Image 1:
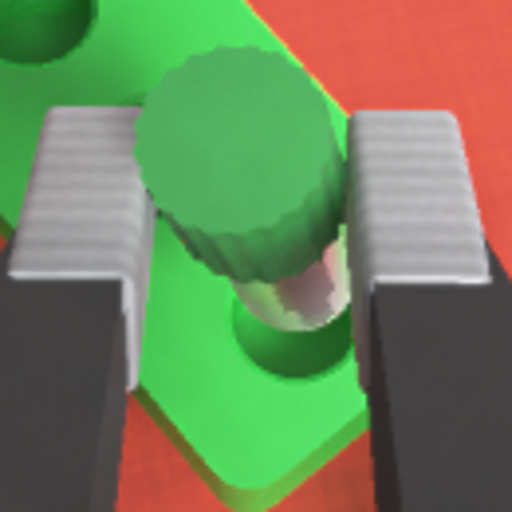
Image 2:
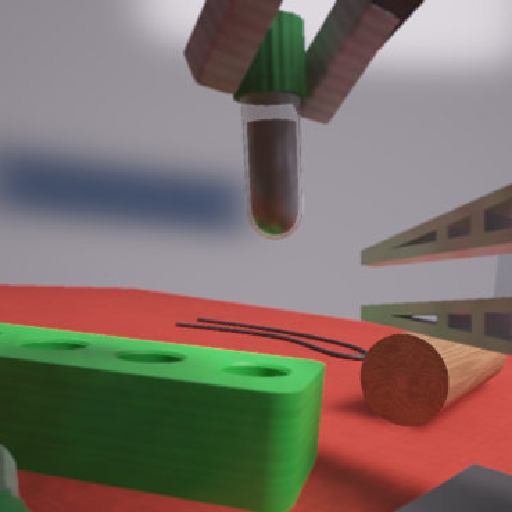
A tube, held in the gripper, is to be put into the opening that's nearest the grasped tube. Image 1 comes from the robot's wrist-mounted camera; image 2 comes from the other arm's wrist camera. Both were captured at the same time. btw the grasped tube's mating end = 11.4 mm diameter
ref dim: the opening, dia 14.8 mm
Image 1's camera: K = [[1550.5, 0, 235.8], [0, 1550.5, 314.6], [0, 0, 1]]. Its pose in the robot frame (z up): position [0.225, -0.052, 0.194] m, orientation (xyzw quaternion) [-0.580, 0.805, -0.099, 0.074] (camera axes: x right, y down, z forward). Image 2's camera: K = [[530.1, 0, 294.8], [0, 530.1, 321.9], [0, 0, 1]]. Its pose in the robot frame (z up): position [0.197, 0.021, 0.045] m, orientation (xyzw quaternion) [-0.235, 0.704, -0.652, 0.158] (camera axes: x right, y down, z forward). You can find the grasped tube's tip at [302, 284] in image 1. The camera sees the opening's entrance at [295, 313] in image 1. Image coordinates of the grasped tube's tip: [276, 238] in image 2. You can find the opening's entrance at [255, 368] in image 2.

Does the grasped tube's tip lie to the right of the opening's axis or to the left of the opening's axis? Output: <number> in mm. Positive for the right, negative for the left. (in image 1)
-0.3

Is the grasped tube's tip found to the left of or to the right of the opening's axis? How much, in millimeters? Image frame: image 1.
0.3 mm left

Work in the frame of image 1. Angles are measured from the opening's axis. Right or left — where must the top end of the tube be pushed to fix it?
It must be pushed to the right.

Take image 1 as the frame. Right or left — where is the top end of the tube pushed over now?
It is pushed over to the left.

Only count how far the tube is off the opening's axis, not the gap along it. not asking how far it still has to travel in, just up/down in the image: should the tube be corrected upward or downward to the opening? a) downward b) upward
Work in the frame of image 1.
b

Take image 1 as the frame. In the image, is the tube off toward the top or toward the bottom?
Bottom

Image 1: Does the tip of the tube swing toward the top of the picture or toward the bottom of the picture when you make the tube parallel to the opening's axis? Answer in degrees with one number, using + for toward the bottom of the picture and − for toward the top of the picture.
0
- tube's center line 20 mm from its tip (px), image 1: [272, 223]
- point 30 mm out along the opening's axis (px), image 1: [306, 235]
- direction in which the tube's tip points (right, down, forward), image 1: [0.16, 0.24, 0.96]
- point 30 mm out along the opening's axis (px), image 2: [266, 229]
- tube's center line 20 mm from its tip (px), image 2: [271, 136]
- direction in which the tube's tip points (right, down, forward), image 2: [0.04, 0.98, 0.21]
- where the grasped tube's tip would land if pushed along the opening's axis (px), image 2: [265, 373]
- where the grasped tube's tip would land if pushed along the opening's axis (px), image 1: [293, 350]

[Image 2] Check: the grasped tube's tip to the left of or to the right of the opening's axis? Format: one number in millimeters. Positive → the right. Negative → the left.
+2.3

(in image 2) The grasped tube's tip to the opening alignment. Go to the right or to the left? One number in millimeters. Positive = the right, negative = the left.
-2.3
